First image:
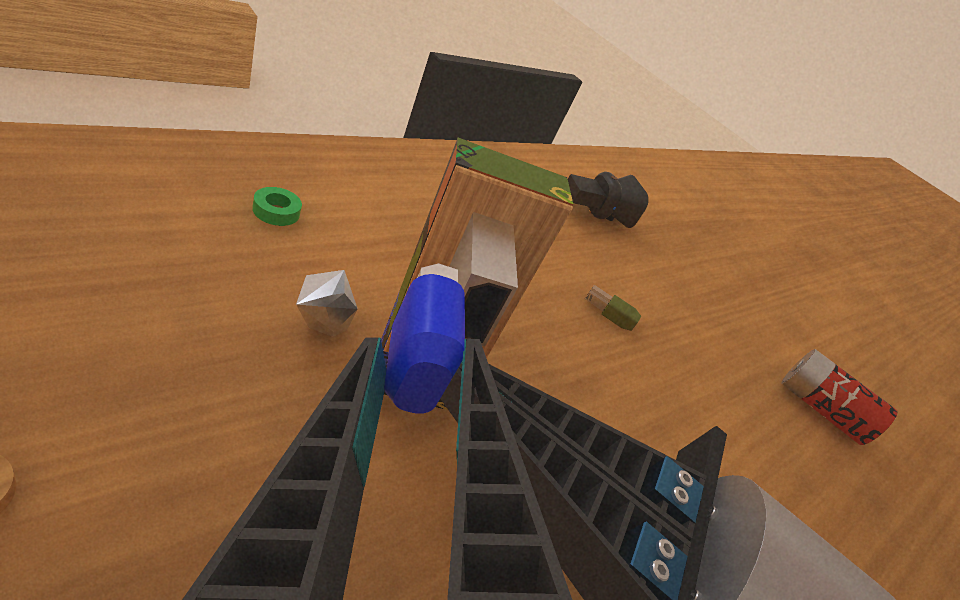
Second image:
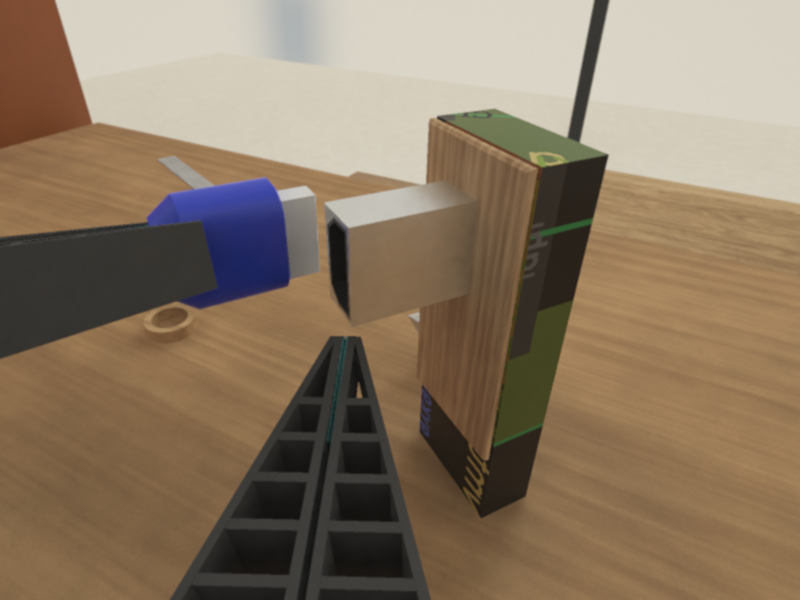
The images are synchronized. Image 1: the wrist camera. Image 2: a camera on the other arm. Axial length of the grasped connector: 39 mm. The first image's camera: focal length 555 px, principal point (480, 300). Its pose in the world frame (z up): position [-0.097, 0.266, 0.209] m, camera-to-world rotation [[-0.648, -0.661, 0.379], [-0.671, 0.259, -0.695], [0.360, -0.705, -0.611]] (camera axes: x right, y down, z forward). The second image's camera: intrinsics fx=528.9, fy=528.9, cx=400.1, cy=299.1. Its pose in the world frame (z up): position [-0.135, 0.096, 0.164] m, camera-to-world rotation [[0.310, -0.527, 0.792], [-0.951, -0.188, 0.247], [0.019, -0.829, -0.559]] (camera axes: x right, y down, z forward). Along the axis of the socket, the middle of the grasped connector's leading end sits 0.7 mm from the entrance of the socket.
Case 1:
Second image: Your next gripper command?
Turn the grasped connector 2° anticlockwise, as seen from its rear end. Shift the grasped connector 11.3 mm toward the bottom of the picture and 13.8 mm nearer to the camera. Then push it straight in.
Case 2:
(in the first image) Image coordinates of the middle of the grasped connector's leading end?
(428, 291)
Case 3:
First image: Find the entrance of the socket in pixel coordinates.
(478, 312)
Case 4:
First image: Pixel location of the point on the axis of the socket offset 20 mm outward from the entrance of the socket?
(477, 358)
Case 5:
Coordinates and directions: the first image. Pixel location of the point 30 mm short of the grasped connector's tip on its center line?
(423, 364)
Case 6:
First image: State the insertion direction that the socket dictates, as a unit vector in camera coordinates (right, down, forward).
[0.01, -0.65, 0.76]
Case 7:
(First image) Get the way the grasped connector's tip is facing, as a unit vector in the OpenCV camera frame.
[-0.02, -0.66, 0.75]
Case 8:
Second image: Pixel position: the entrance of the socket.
(338, 265)
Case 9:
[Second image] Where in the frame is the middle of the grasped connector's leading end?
(310, 226)
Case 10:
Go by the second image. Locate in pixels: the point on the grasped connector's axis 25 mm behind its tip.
(216, 247)
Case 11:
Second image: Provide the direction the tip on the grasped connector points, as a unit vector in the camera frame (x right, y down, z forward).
[0.87, -0.26, 0.42]
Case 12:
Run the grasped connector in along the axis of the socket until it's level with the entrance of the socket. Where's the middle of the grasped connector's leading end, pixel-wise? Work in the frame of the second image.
(313, 226)
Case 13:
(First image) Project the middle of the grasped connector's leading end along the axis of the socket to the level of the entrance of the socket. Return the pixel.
(429, 289)
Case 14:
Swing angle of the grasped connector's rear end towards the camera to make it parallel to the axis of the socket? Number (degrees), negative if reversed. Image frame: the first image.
0
